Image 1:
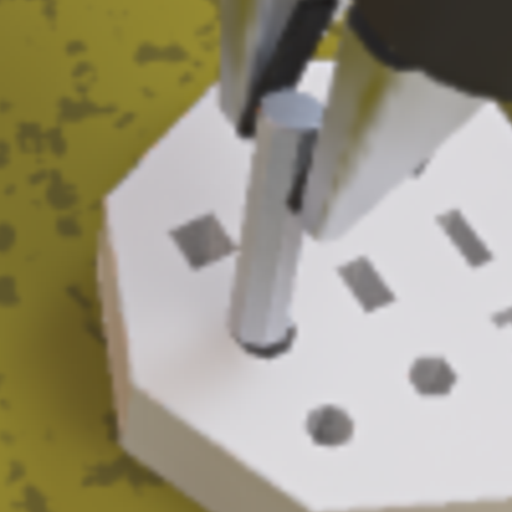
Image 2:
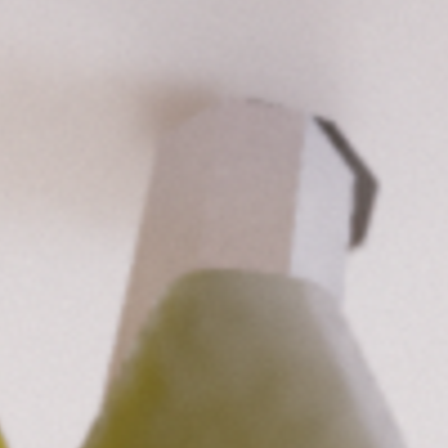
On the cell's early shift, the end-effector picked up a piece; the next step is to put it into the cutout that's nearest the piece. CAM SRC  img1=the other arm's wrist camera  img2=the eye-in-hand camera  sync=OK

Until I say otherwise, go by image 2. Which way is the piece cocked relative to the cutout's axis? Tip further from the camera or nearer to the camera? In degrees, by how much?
further, 15°
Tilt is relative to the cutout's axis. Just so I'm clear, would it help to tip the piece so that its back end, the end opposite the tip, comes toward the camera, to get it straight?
No
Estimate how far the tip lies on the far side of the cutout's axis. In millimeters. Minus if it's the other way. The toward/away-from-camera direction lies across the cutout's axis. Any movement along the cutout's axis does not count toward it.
-1
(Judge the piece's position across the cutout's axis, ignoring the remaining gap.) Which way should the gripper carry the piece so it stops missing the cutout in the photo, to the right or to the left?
It should carry it to the right.
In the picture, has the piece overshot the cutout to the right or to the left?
It has overshot to the left.
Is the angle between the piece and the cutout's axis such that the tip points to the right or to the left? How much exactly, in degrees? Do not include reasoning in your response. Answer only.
left, 6°
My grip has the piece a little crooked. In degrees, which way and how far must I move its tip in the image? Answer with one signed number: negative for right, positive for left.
-6°
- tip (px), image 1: (257, 325)
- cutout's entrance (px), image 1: (264, 331)
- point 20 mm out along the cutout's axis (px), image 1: (282, 262)
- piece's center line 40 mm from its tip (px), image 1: (291, 119)
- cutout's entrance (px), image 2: (275, 189)
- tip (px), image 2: (249, 190)
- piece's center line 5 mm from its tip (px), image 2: (241, 241)
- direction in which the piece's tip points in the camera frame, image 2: [0.11, -0.63, 0.77]
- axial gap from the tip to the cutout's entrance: 1 mm
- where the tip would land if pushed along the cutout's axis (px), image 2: (256, 171)
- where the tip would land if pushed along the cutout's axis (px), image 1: (256, 330)
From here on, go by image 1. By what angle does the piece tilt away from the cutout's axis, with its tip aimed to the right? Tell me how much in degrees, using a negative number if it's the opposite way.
+4
